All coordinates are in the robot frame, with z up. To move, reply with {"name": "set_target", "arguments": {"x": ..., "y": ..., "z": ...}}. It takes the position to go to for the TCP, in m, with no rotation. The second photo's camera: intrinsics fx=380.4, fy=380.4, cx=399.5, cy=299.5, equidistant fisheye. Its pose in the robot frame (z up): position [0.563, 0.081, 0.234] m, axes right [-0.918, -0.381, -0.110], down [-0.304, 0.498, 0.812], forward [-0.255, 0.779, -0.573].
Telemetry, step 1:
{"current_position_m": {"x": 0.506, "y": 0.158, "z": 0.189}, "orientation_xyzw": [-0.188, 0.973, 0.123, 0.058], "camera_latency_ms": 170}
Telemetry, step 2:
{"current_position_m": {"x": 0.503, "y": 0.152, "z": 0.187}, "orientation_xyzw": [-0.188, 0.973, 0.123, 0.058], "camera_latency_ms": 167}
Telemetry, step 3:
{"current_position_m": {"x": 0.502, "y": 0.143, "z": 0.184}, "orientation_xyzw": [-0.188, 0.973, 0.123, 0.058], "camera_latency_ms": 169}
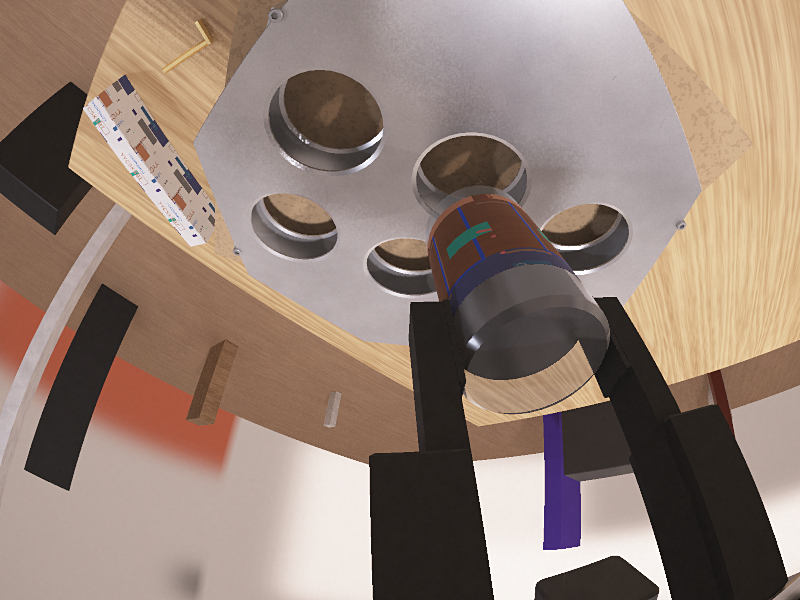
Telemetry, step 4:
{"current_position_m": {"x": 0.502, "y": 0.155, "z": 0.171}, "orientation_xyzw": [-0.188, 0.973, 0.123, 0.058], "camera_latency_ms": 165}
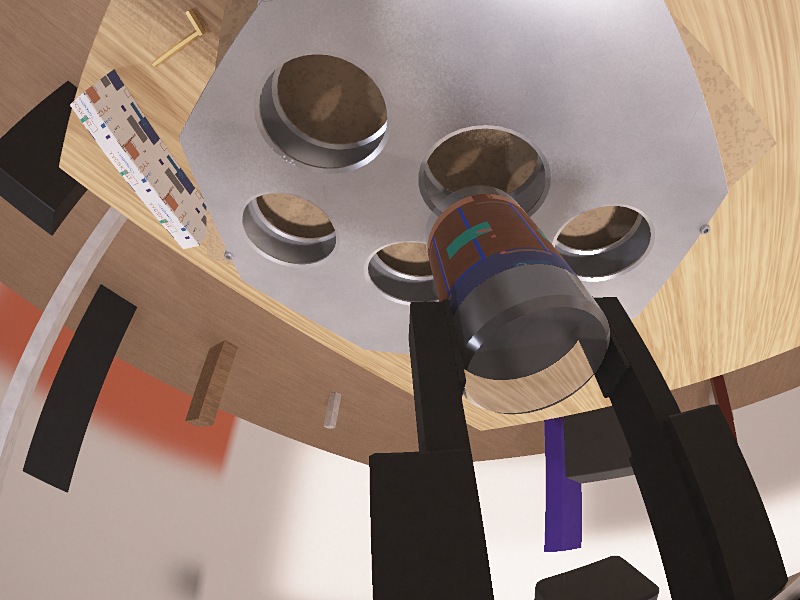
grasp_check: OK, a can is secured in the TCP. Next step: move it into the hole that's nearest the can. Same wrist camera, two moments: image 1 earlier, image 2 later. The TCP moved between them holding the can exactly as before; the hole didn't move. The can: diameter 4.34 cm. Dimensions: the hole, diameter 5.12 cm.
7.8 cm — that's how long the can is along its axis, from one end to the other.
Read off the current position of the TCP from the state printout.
{"x": 0.502, "y": 0.155, "z": 0.171}
